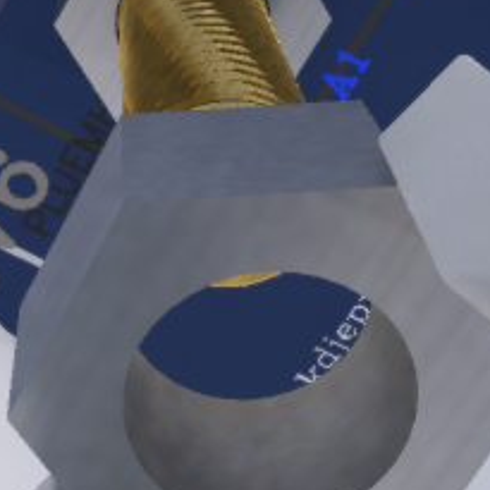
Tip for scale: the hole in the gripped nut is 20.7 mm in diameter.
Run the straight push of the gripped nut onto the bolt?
Yes. It's lined up and straight, so slide it straight on.
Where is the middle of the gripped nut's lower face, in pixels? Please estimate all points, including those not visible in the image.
(246, 290)
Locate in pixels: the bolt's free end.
(229, 198)
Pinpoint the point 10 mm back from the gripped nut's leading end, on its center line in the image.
(259, 353)
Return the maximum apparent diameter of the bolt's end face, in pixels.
193
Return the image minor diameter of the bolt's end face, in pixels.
174
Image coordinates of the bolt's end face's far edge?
(247, 282)
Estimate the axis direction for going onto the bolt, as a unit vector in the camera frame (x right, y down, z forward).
[0.00, -0.37, 0.93]
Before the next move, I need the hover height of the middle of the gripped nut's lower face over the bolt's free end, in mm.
19
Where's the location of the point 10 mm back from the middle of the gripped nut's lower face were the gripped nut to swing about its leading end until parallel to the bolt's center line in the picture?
(259, 353)
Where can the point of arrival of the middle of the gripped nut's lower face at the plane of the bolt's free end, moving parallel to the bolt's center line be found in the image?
(227, 197)
